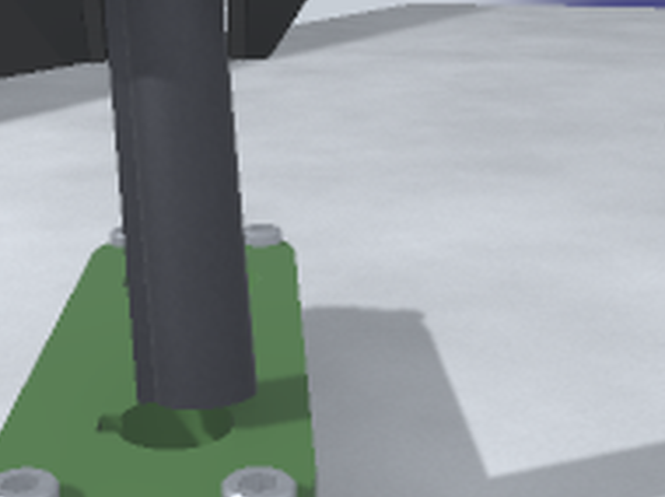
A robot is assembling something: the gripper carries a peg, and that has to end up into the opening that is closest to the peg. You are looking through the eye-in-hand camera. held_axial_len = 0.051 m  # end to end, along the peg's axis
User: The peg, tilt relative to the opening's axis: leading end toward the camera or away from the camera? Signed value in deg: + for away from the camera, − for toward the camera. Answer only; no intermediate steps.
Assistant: -8
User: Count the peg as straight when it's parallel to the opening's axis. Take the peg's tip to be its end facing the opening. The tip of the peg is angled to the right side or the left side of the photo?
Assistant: It is angled to the right side.
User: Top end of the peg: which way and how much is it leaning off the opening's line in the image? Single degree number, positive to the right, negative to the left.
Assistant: -3°
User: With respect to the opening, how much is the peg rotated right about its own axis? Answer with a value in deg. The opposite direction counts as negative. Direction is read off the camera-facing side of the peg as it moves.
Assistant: 3
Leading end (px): (206, 394)
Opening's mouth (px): (174, 422)
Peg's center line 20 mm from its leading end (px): (190, 210)
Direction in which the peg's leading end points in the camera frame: [0.09, 1.00, -0.02]
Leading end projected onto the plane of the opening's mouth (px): (206, 410)
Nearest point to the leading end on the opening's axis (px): (174, 405)
